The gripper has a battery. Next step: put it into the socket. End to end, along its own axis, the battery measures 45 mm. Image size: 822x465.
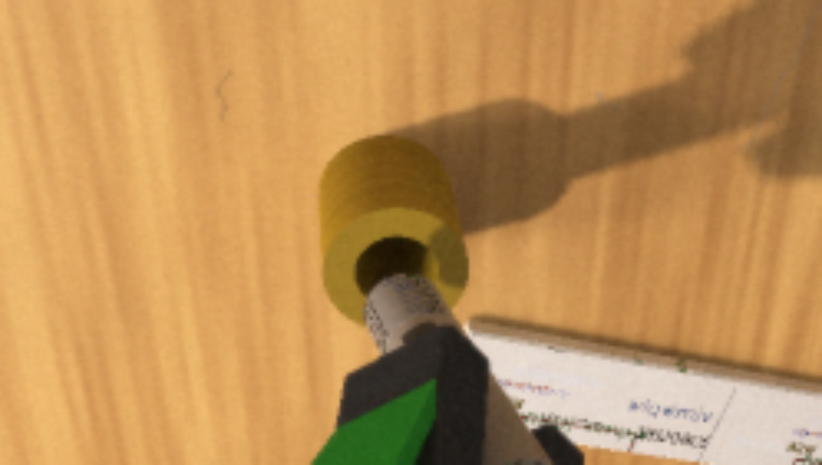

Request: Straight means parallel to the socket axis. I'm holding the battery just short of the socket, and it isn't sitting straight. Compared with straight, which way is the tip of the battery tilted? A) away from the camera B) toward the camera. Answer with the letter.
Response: A
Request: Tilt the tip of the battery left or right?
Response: Right
